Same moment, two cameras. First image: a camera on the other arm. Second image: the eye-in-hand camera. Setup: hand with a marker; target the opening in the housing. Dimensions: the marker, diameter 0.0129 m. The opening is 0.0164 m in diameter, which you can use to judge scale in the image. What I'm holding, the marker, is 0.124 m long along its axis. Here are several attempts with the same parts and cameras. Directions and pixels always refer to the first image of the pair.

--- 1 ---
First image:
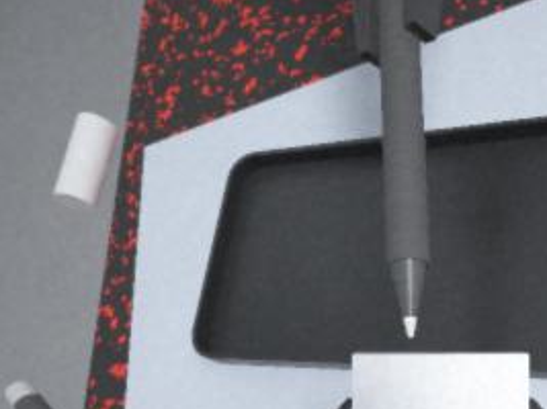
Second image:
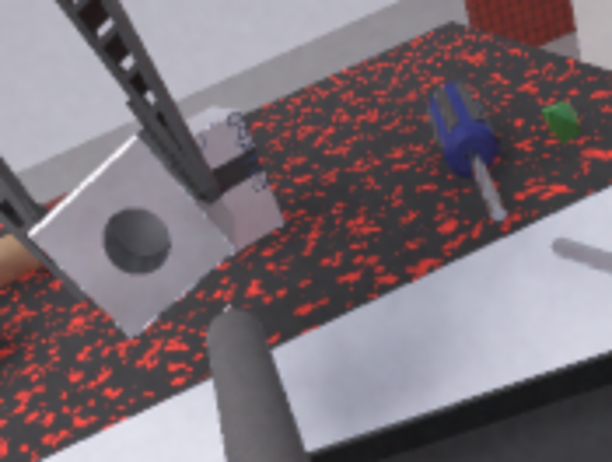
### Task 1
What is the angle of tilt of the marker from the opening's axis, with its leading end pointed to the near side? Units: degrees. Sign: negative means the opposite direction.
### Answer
3.3

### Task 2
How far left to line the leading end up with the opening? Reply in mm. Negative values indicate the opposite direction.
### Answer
-6.9

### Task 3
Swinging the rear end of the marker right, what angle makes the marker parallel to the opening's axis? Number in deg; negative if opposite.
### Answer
2.4
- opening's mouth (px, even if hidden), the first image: (437, 363)
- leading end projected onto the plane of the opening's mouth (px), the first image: (410, 374)
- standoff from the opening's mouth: 10.9 mm

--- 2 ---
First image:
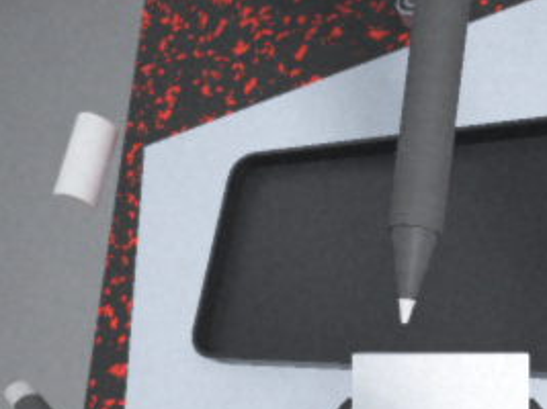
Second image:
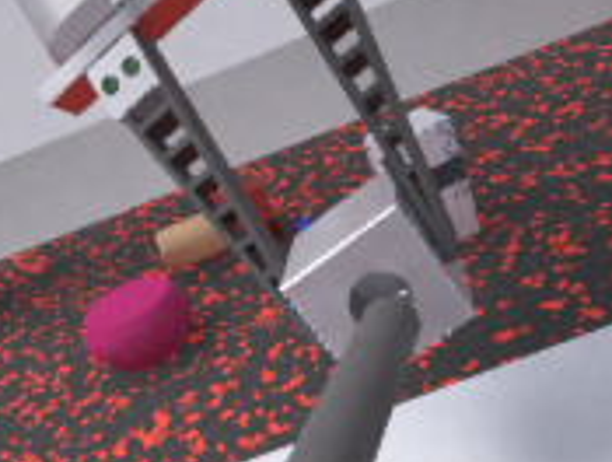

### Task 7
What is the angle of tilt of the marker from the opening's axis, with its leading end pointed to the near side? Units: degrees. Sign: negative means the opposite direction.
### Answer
-6.7

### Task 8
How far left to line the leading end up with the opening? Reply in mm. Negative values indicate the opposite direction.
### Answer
-7.9

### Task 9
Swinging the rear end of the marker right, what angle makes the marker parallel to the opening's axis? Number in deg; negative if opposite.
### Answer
-6.8
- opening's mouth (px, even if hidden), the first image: (437, 363)
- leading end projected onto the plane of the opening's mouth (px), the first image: (403, 362)
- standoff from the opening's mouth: 9.5 mm

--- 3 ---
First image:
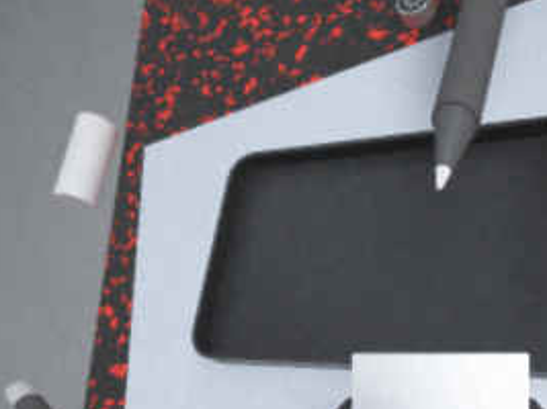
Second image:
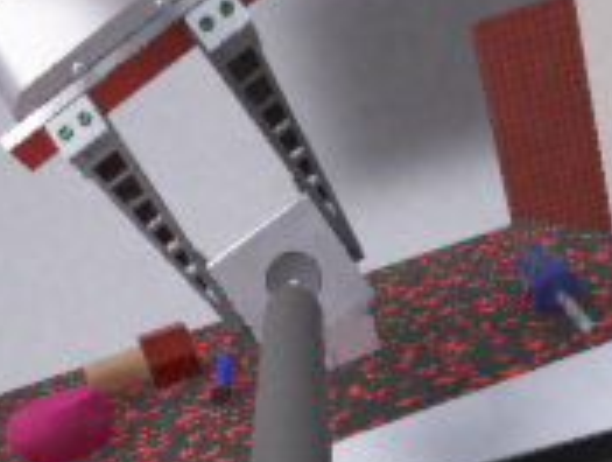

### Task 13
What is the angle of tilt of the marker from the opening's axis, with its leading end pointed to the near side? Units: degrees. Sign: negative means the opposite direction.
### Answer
15.2

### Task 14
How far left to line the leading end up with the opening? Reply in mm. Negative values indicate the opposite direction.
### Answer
0.4

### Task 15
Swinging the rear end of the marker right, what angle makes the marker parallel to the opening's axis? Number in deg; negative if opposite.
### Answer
-11.4
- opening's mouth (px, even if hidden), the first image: (437, 363)
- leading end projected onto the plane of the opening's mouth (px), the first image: (439, 363)
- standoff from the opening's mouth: 43.4 mm
